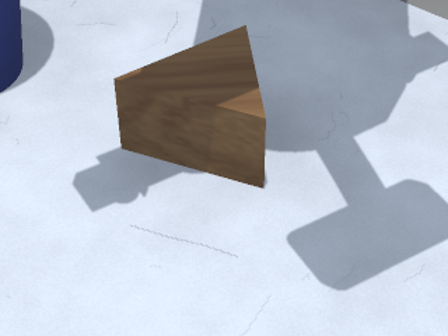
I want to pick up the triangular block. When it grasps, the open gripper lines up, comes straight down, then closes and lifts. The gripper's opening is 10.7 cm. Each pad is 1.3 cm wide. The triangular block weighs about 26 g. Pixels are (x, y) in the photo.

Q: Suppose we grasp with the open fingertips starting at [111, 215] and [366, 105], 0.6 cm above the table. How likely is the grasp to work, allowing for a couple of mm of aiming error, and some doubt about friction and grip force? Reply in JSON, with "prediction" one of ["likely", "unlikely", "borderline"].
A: {"prediction": "borderline"}
